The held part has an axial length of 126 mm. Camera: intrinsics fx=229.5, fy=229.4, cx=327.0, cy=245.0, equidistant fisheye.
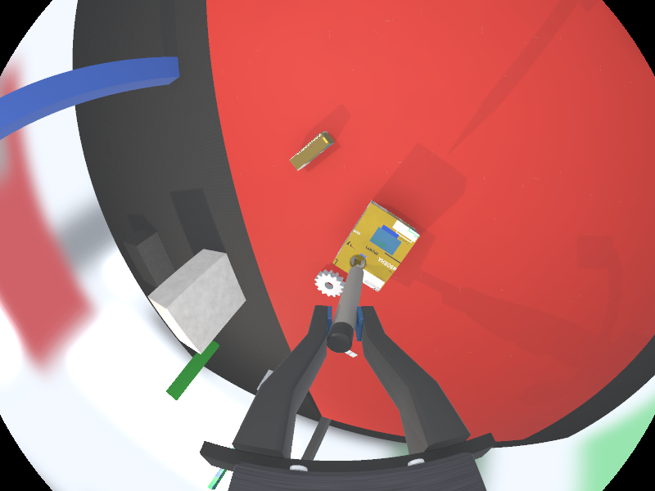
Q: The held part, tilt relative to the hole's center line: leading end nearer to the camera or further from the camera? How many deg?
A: Further, 0.4 deg
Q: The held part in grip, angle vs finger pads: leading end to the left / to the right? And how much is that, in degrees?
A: Right, 10.7 deg
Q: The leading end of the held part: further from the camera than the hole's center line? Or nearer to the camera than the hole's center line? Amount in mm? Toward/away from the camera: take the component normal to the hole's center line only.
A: Nearer, 2 mm
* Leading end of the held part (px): (358, 264)
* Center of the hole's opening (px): (358, 263)
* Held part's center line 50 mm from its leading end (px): (353, 285)
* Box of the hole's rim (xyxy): [350, 255, 366, 270]
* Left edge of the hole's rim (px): (350, 261)
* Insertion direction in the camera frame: [0.20, -0.26, 0.94]
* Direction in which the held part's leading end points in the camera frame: [0.20, -0.26, 0.94]
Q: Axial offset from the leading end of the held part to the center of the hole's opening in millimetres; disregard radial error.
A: Unclear from this far: probably 5 to 30 mm. A closer look would help.
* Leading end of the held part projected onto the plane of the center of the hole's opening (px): (358, 261)
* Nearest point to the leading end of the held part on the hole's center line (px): (357, 265)
